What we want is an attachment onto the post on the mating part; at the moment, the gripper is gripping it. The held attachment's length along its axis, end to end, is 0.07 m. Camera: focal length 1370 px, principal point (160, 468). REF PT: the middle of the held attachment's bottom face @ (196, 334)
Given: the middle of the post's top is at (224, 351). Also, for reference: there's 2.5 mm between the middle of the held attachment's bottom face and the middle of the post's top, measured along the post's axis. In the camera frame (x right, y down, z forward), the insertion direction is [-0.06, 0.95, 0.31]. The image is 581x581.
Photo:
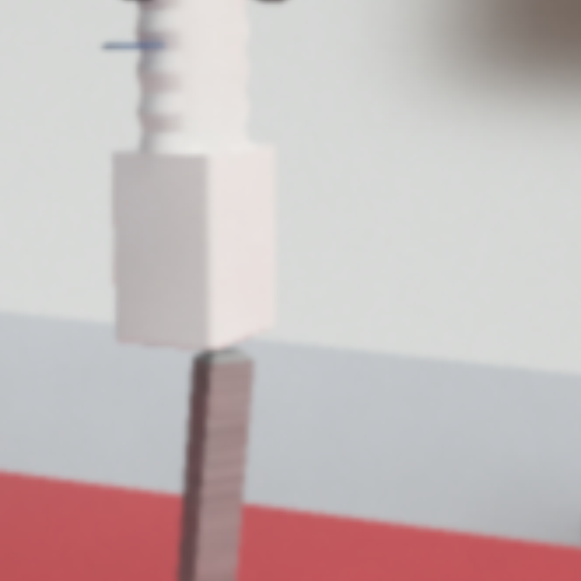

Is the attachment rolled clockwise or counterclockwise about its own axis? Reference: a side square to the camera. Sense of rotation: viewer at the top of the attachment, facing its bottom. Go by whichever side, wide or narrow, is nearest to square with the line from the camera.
clockwise
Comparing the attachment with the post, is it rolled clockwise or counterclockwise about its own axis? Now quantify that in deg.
25 degrees counterclockwise
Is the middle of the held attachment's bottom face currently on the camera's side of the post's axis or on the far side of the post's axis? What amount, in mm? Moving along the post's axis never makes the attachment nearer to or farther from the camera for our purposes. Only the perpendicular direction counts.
1.8 mm to the camera's side
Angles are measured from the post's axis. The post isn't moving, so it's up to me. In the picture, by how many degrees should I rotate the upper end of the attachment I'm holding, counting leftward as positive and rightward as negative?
-5°
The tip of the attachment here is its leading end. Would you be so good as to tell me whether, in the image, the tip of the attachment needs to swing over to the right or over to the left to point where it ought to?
It needs to swing 5° over to the left.
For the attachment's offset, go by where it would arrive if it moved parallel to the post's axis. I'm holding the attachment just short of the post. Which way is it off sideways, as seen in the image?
Left.
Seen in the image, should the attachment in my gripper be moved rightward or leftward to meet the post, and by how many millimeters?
Rightward, 3.9 mm
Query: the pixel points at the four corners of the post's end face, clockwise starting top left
(204, 351), (234, 347), (244, 351), (213, 354)
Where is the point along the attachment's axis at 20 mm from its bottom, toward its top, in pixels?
(194, 185)
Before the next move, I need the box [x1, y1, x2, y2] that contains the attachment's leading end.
[113, 318, 277, 351]
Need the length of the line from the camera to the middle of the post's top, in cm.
19.1 cm
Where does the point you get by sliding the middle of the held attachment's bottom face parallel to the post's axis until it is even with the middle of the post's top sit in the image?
(195, 352)
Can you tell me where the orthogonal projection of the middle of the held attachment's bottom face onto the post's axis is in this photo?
(225, 333)
